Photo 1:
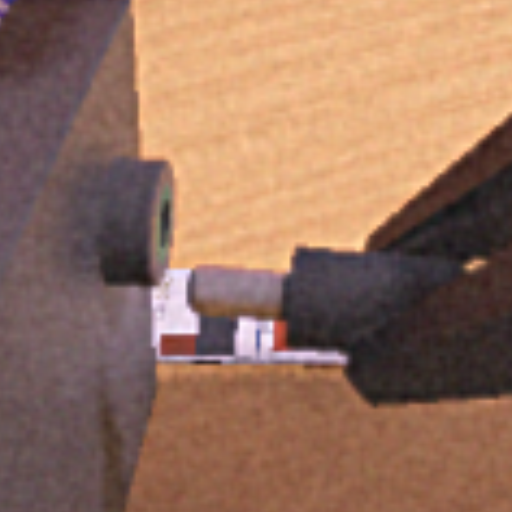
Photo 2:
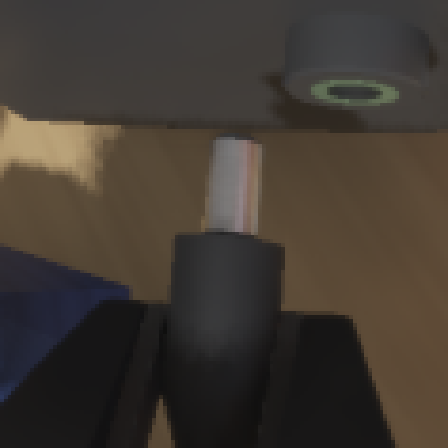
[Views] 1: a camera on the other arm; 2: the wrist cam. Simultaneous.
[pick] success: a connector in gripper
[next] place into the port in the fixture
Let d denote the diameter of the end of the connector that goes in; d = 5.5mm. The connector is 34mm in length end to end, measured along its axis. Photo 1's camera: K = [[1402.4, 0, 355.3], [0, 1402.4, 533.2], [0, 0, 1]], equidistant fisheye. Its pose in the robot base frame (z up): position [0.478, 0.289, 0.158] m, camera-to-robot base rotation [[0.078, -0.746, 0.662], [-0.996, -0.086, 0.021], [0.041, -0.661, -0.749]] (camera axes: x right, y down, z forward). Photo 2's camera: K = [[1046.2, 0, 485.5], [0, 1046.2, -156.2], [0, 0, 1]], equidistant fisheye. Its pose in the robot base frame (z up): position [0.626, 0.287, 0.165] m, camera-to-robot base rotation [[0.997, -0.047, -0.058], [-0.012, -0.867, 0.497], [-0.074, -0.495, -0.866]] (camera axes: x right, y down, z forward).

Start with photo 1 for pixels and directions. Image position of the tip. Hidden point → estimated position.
[189, 288]
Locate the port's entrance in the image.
[164, 224]
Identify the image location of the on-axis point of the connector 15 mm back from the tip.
[328, 300]
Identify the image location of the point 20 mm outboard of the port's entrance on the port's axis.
[338, 237]
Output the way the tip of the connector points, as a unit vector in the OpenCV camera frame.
[-0.99, -0.10, 0.04]
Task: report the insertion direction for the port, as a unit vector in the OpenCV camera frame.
[-1.00, -0.09, 0.03]
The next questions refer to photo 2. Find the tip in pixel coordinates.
[238, 137]
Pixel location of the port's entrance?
[354, 92]
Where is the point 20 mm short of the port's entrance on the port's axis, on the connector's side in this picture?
[346, 286]
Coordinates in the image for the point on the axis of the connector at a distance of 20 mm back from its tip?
[223, 330]
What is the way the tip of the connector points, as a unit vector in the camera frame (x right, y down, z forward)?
[0.01, -0.87, 0.50]
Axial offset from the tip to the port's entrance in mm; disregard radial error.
5 mm
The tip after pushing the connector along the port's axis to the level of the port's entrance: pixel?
[242, 90]
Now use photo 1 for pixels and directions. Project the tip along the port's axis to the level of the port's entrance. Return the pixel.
[142, 285]
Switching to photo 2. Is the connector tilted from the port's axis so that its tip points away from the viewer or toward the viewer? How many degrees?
0.2° toward
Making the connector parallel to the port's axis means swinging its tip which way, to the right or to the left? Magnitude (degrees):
0.7° left
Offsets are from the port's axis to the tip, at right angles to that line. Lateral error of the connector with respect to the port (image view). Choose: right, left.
Left
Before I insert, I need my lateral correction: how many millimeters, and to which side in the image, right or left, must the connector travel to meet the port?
12 mm, right
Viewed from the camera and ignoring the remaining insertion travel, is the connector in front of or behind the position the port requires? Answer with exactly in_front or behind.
behind
